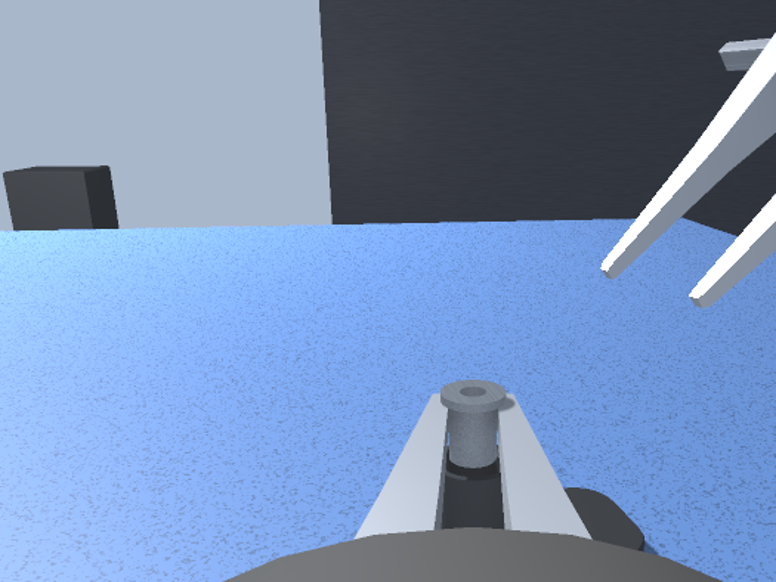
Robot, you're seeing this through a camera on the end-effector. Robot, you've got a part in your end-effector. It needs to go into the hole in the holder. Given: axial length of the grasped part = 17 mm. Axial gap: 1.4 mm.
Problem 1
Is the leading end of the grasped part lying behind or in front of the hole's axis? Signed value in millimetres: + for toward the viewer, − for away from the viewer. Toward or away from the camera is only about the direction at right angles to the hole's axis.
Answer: 1
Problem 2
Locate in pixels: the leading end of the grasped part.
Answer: x=472, y=456
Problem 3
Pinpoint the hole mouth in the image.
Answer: x=474, y=459
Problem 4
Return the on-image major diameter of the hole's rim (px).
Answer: 59 px
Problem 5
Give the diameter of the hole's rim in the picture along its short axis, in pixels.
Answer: 28 px
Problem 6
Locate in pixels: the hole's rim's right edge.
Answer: x=503, y=460
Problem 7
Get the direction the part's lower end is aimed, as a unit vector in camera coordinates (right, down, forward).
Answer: [-0.01, 0.95, 0.30]
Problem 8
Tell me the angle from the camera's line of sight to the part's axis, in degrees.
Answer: 63 degrees
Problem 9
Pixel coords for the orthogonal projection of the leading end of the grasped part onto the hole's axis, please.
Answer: x=474, y=454
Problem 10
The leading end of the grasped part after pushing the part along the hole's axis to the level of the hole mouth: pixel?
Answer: x=472, y=461
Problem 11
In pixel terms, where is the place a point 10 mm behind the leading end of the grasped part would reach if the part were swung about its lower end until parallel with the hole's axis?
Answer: x=472, y=418
